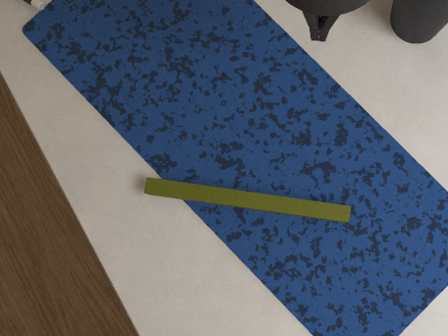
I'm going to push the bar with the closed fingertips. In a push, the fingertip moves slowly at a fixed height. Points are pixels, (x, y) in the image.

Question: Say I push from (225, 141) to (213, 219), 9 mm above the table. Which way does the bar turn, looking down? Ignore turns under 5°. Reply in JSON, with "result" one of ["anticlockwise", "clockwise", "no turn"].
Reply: {"result": "anticlockwise"}
